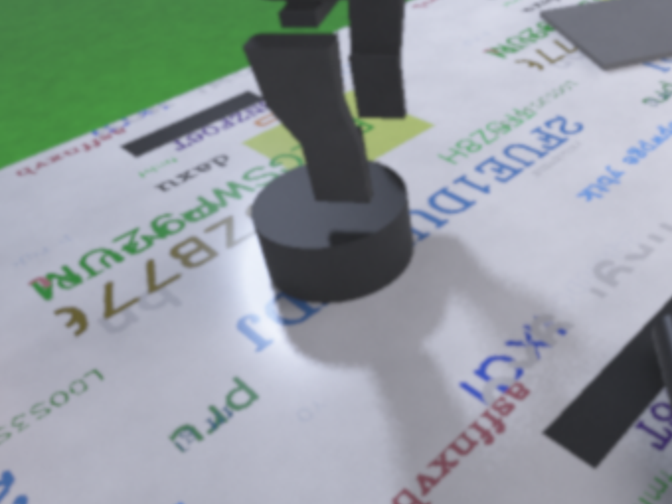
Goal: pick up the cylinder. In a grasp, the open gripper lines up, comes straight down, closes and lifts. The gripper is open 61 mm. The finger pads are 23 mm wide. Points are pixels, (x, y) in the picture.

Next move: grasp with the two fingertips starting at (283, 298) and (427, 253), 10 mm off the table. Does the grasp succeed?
No.
